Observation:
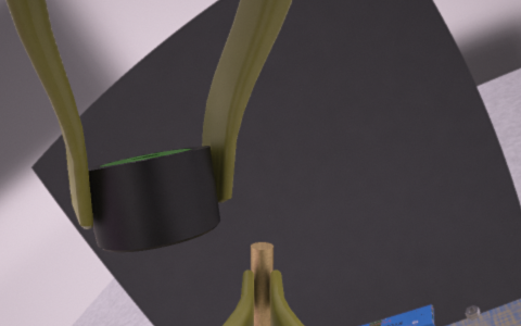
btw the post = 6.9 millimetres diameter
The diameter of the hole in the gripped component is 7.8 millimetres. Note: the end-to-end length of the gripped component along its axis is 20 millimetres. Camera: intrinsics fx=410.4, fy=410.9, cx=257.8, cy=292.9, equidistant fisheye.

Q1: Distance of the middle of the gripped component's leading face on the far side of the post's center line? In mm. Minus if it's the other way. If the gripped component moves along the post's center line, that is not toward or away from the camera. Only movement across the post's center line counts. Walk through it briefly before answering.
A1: Leading end at (158, 232), post at (262, 246)
Gap along the axis ≈ 9.4 mm
Pushed straight on, it lands at (161, 264)
Its miss has a component of 14.0 px closer to the camera
Scale that way ≈ 1.21 px/mm
Offset = 14.0 / 1.21 = 11.6 mm
Answer: -11.6

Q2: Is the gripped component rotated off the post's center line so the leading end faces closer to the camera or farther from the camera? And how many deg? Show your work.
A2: Leading end at (158, 232)
20 mm back along its center line: (145, 157)
If it were straight, that would be at (153, 157)
The difference has a component of 0.7 px farther from the camera
At about 0.72 px/mm, that's 0.7 / 0.72 = 1.0 mm
Its back end leans asin(1.0 / 20) = 3° that way, so its leading end points closer to the camera
Answer: 3° closer

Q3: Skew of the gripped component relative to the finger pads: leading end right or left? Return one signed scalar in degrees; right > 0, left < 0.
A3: 3

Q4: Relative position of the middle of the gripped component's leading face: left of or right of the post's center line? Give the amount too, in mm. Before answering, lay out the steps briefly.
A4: Leading end at (158, 232), post at (262, 246)
Gap along the axis ≈ 9.4 mm
Pushed straight on, it lands at (161, 264)
Its miss has a component of 101.3 px left
Scale that way ≈ 3.49 px/mm
Offset = 101.3 / 3.49 = 29.0 mm
Answer: 29.0 mm left

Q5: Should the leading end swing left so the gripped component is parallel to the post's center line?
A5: Yes

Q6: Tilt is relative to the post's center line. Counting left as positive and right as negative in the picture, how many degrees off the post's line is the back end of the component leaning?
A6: 6°
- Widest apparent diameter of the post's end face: 23 px
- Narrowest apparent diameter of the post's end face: 7 px
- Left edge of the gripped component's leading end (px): (99, 242)
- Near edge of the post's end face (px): (263, 249)
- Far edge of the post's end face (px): (260, 242)
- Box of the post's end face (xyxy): [250, 242, 273, 249]
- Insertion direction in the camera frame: [0.00, 0.90, 0.44]
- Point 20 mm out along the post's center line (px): (262, 180)
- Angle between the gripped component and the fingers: 19°
